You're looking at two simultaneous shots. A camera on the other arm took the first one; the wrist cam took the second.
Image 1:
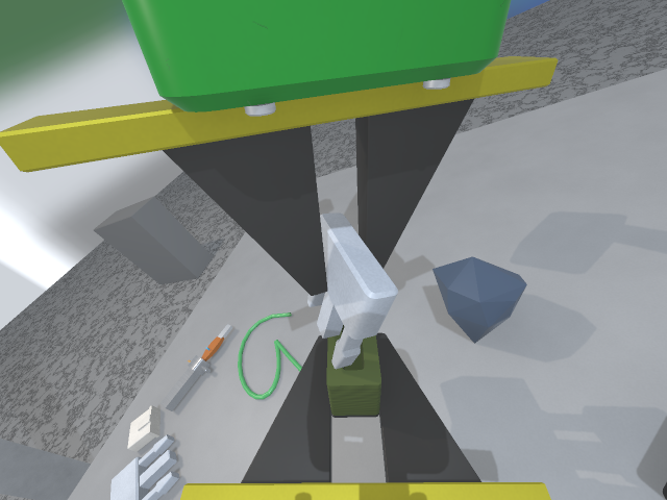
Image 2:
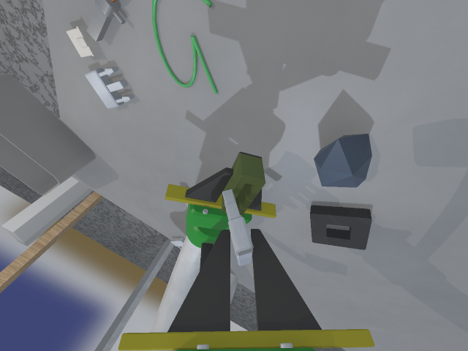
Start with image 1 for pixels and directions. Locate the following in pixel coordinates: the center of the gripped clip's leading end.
(327, 330)

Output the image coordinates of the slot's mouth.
(351, 327)

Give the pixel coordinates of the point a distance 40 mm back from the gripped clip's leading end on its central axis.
(354, 247)

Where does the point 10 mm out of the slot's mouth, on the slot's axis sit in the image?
(350, 310)

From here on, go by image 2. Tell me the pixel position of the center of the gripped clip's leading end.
(228, 201)

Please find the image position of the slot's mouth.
(241, 198)

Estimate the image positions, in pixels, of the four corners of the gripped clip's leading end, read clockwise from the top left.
(222, 191), (231, 188), (234, 209), (226, 211)

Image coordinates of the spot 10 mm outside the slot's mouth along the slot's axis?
(242, 210)

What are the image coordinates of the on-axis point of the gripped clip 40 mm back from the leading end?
(245, 257)

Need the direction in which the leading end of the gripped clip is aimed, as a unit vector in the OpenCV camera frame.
[-0.26, -0.78, 0.57]

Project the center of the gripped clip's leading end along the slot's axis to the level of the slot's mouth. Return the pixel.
(228, 198)

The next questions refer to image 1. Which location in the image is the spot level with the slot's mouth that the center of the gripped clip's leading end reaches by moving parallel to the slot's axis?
(328, 334)

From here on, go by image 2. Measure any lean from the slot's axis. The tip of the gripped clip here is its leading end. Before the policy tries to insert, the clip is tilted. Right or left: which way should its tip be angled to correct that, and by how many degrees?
Right, 15 degrees

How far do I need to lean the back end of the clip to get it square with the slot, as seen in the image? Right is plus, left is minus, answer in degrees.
-15°

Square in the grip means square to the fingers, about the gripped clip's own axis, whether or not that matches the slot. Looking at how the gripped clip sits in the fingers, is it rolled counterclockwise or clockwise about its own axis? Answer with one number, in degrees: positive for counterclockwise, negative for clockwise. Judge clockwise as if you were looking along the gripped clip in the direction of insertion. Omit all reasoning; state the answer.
1

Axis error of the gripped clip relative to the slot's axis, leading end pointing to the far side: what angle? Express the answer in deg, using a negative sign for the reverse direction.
-6

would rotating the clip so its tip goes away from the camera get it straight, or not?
yes

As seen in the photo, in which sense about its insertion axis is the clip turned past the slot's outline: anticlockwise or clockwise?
anticlockwise

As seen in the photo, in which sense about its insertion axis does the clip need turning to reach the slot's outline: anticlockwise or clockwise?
clockwise

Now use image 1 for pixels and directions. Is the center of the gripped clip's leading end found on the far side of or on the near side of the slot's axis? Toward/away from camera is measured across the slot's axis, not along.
near side
